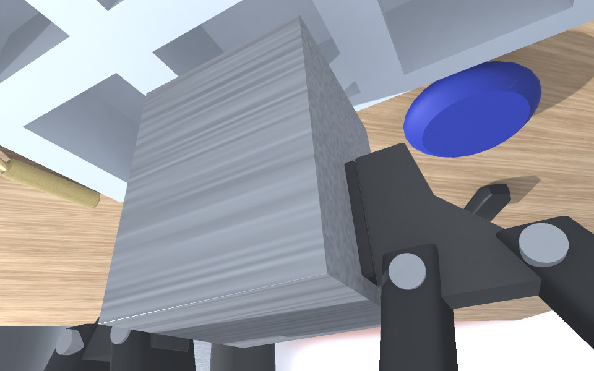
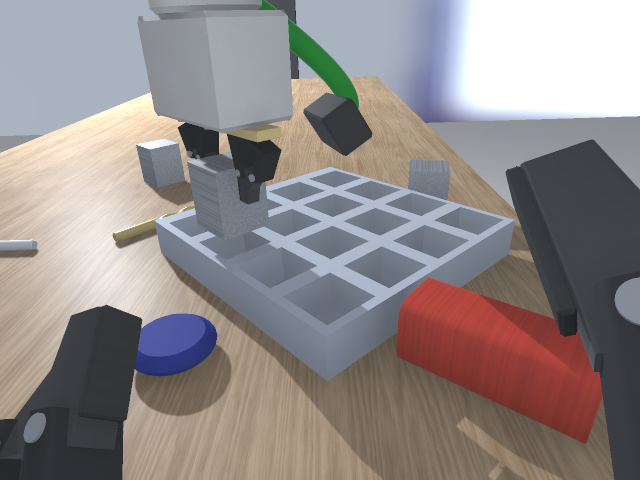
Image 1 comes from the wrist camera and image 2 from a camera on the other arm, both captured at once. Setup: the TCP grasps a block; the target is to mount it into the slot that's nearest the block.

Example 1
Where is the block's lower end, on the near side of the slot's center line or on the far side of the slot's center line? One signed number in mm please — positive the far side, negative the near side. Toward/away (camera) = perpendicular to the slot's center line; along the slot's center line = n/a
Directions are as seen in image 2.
0.1
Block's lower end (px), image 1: [265, 112]
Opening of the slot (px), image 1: [265, 73]
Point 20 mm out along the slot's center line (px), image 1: [266, 135]
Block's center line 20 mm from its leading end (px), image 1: [267, 185]
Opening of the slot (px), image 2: [234, 241]
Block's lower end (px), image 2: [233, 224]
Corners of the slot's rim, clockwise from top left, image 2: [198, 242], [242, 226], [271, 241], [226, 259]
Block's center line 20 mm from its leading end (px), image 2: [230, 198]
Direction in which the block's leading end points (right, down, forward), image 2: [0.03, 0.89, 0.45]
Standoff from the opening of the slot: 13.7 mm
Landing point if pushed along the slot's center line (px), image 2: [235, 241]
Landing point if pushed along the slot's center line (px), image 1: [264, 72]
